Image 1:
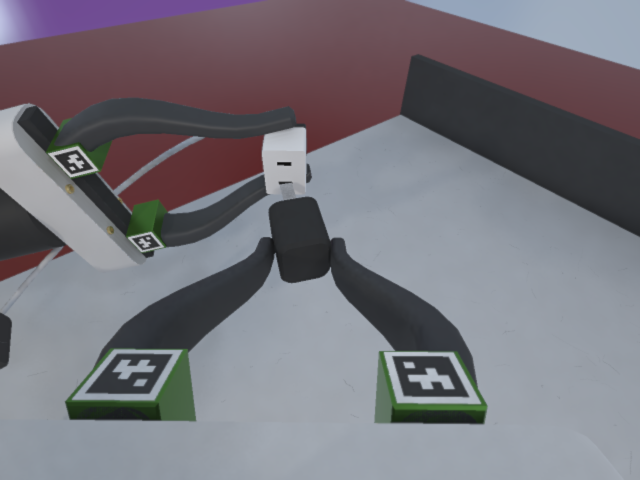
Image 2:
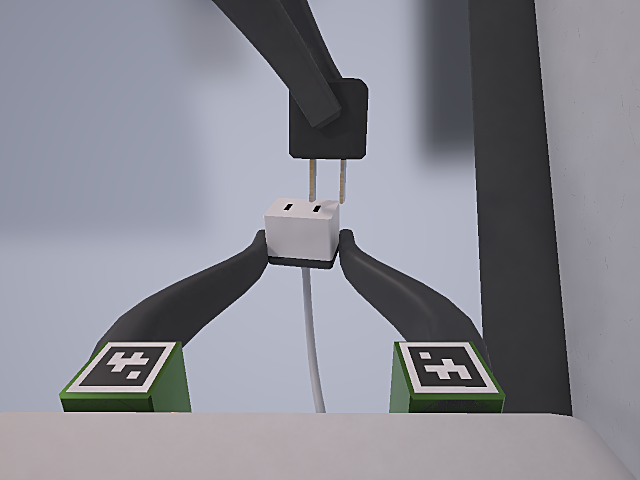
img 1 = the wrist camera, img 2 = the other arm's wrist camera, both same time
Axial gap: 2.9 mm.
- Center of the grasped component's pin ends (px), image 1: (286, 193)
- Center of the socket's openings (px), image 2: (302, 207)

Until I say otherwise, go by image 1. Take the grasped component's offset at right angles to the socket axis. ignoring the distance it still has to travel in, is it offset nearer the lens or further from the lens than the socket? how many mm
further from the lens, 10.7 mm

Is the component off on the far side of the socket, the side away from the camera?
Yes

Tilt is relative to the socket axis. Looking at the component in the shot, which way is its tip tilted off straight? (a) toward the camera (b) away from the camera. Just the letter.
b

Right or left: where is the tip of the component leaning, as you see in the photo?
left

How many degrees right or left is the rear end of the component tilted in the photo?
14° right.
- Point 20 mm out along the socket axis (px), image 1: (282, 201)

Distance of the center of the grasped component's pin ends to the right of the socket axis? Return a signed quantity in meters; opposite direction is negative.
0.0016
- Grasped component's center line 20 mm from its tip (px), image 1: (294, 220)
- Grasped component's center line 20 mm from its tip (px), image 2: (328, 153)
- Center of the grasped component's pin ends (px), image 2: (327, 202)
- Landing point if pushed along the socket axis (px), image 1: (286, 189)
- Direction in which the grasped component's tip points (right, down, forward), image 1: [-0.23, -0.74, 0.63]
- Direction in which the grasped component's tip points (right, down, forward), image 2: [-0.01, 0.98, 0.22]
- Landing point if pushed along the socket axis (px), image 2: (327, 208)
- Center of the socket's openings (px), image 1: (284, 173)

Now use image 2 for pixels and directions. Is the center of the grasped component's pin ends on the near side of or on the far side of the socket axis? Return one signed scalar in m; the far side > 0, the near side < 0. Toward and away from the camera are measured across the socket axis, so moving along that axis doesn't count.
-0.0021

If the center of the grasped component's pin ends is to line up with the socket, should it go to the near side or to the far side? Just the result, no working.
Far side
